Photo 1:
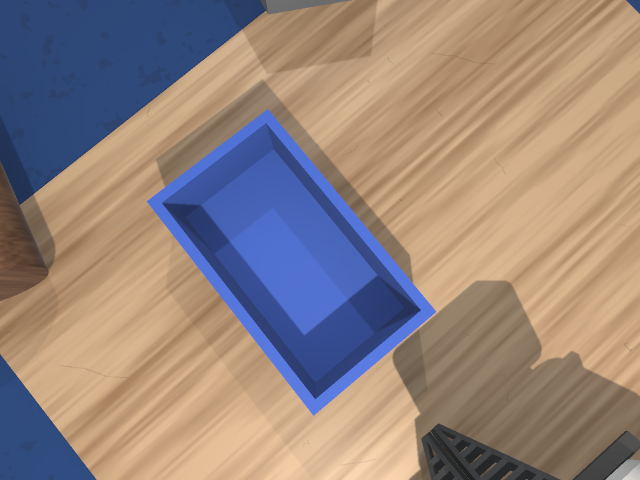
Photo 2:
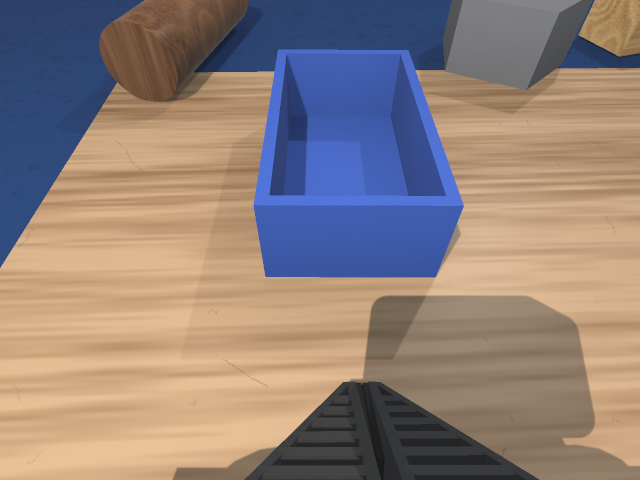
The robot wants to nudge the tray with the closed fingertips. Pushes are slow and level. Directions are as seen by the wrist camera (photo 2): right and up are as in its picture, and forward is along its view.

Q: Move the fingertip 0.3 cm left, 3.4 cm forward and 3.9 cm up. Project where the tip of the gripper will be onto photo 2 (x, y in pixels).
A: [343, 245]

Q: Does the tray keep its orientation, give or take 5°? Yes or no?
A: Yes
